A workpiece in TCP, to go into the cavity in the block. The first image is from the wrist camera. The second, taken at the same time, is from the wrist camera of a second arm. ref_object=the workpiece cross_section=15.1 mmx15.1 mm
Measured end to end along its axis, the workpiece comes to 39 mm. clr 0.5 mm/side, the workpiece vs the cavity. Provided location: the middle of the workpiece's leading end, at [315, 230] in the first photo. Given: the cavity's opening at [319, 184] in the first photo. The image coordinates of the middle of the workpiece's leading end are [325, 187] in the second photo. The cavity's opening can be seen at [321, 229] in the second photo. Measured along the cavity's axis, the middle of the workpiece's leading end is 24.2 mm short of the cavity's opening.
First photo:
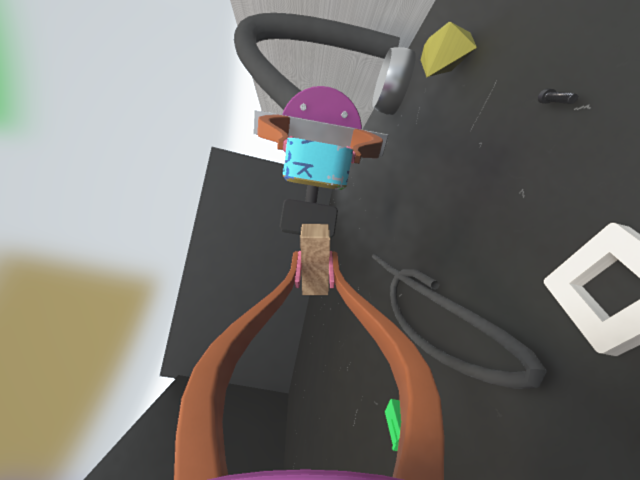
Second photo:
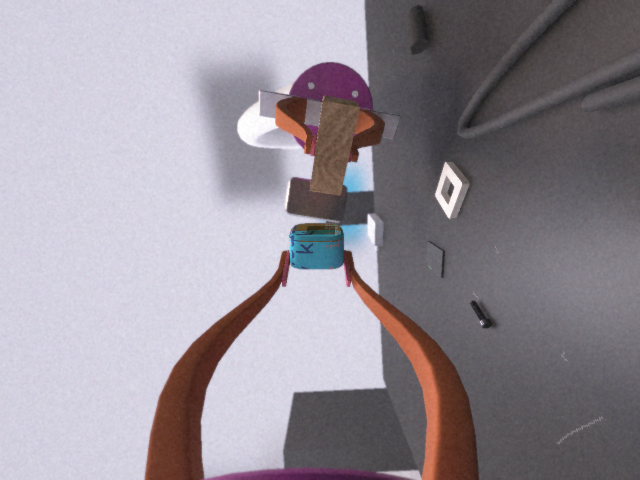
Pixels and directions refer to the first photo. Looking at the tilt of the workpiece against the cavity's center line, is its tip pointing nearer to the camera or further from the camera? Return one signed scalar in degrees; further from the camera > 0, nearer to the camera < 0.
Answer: -15.1
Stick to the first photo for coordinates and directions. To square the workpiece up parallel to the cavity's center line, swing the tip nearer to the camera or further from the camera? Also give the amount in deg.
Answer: further, 15.1 deg
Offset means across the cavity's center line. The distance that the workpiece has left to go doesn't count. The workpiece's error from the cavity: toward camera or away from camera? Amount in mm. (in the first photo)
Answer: Away from camera, 6 mm.
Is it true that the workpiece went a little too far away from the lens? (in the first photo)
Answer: Yes
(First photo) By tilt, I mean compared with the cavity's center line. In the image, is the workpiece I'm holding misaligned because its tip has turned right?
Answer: No
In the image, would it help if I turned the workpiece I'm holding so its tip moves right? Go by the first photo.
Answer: Yes
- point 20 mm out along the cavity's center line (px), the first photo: [313, 224]
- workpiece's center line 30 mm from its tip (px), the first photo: [315, 274]
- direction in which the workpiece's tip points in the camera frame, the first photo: [0.01, -0.86, -0.50]
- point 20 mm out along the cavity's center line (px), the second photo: [321, 193]
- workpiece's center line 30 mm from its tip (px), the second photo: [336, 124]
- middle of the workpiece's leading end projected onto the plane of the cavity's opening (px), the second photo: [324, 233]
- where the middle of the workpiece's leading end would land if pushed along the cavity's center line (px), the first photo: [322, 184]
